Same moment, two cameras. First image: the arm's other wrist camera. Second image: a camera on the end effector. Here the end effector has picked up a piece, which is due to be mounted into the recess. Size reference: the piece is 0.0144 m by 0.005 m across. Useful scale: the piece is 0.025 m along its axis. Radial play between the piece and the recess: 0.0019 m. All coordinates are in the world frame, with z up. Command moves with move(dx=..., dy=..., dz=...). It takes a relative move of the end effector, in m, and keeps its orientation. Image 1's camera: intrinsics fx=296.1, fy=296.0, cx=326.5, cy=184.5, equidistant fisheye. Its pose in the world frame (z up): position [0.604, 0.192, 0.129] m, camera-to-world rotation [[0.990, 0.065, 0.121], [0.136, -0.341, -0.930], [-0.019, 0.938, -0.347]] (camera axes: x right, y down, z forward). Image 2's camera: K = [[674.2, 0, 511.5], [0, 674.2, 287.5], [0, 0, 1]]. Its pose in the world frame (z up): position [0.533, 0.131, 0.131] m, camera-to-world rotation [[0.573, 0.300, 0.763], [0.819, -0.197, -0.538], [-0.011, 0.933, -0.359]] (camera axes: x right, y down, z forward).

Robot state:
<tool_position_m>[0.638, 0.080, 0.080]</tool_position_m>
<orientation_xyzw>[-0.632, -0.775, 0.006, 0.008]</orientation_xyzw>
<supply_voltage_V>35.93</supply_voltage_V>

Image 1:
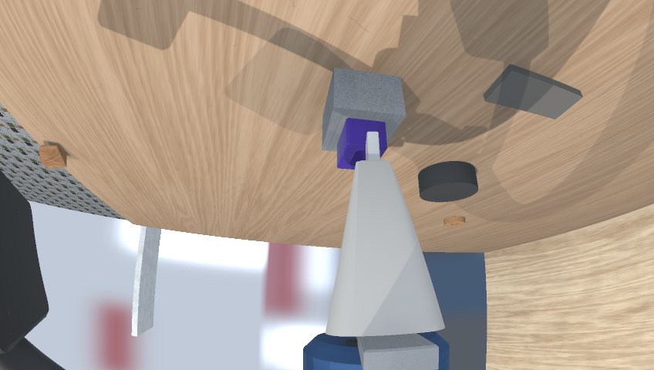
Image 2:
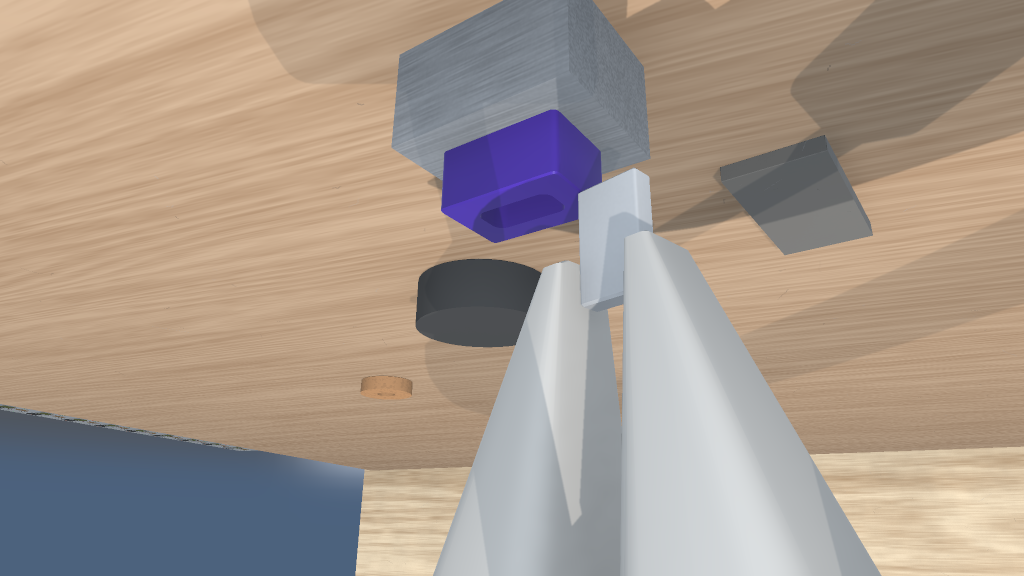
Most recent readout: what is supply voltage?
35.93 V

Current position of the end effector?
[0.638, 0.080, 0.080]
